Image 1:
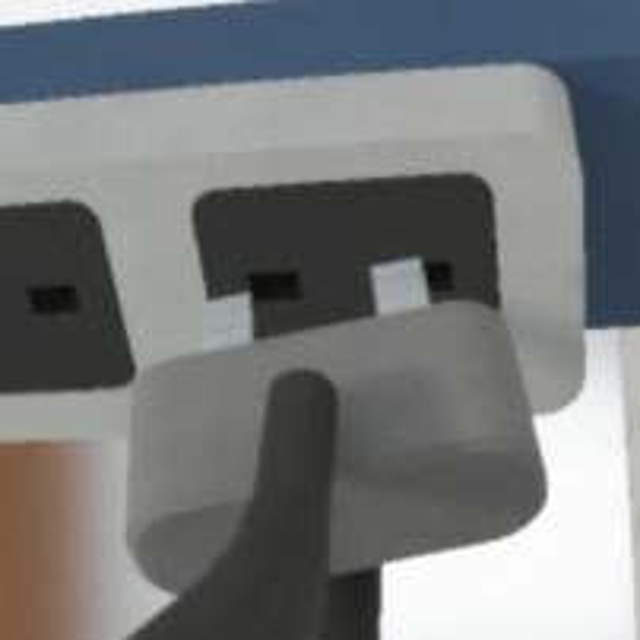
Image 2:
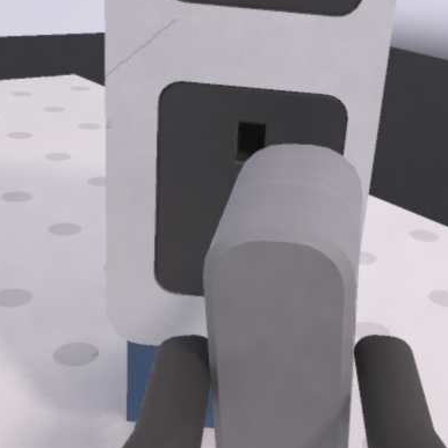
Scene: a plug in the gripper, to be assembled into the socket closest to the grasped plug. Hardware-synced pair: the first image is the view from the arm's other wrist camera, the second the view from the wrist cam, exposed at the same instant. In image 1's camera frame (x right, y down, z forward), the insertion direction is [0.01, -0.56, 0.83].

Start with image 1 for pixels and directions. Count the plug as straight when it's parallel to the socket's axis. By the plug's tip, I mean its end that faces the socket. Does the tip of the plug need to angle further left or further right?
Further right
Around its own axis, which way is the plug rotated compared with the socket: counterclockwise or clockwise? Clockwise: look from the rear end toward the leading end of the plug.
Counterclockwise
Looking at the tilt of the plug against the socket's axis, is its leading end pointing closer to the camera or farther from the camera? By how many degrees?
4° closer
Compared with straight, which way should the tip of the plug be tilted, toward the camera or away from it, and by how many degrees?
Away from the camera, 4°
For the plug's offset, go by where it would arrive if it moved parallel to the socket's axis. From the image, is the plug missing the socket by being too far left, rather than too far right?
Yes
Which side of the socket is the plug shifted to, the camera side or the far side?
The camera side, 11 mm.
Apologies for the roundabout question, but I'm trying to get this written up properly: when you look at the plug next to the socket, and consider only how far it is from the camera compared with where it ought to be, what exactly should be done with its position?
Move it farther from the camera
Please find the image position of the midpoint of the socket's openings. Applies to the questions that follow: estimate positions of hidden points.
(350, 284)
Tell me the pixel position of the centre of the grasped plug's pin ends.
(313, 289)
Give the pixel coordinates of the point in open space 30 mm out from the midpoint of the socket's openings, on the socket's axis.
(336, 416)
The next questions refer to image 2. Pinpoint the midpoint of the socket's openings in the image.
(246, 200)
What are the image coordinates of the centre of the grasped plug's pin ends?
(309, 230)
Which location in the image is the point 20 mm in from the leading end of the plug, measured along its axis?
(297, 299)
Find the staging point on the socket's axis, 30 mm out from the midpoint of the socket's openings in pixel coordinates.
(235, 268)
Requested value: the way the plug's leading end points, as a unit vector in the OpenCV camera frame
[0.12, -0.51, 0.85]
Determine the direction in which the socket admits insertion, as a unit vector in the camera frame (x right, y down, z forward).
[0.01, -0.41, 0.91]
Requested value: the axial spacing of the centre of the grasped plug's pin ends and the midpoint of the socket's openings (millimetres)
18
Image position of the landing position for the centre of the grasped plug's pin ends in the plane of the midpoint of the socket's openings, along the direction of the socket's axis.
(308, 193)
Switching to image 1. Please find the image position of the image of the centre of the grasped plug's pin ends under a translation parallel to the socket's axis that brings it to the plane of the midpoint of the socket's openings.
(324, 217)
